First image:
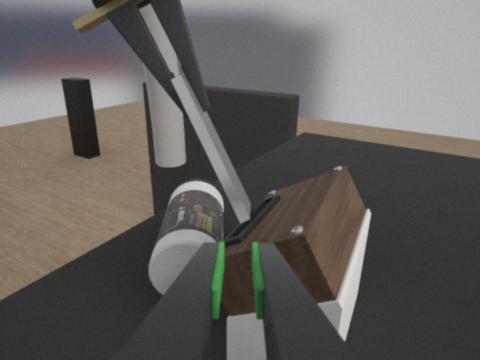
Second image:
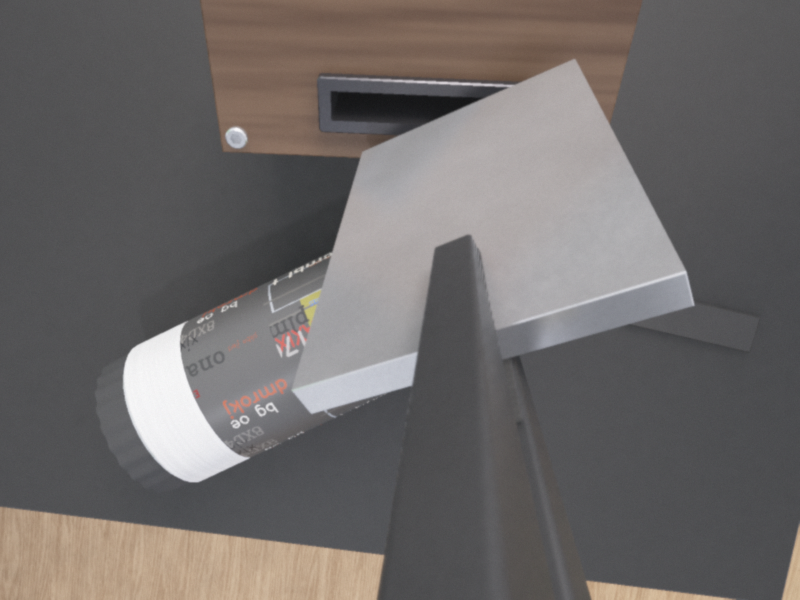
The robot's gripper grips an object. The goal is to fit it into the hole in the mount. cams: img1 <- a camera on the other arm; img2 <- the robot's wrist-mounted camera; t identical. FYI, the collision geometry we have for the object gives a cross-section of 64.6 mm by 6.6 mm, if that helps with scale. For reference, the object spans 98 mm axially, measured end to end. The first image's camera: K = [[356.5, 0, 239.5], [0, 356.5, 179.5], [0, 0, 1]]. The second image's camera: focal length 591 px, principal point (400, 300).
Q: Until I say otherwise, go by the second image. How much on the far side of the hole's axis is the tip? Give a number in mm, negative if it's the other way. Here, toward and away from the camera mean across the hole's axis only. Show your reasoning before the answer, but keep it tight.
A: The second image: tip at (466, 118), hole at (444, 111)
The first image: tip at (246, 212), hole at (253, 215)
Let g be the gap along the axis, d the offset away from the second image's camera, and s the offset to the right in the second image
s ≈ 5.9 mm
In the second image it looks 3.0 mm out along the axis: 0.34 g + 0.94 d - 0.04 s = 3.0
In the first image it looks 4.4 mm out along the axis: 0.97 g + 0.07 d - 0.22 s = 4.4
Solving: g = 5.8 mm, d = 1.4 mm
Final answer: 1.4

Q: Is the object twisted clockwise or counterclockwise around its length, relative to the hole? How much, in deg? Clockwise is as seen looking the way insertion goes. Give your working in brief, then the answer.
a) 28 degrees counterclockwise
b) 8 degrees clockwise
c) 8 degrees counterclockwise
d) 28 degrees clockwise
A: Across its tip, its midline runs from (367, 160) to (578, 69)
Matched to the hole, that would run from (354, 110) to (579, 125)
So it's rolled about 28° counterclockwise
Final answer: a

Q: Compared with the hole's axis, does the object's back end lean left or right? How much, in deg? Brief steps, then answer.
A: Tip at (466, 118)
50 mm back along its center line: (469, 203)
If it were straight, that would be at (484, 201)
The difference has a component of 15.3 px left
At about 4.59 px/mm, that's 15.3 / 4.59 = 3.3 mm
Its back end leans asin(3.3 / 50) = 4° that way, so its tip points right
Final answer: 4 degrees left
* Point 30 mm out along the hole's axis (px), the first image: (234, 179)
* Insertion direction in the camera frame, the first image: [0.45, 0.89, 0.12]
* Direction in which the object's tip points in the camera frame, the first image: [0.43, 0.90, 0.06]
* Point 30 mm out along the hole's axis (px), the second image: (450, 152)
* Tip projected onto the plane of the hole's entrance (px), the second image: (464, 111)
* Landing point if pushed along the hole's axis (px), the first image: (249, 219)
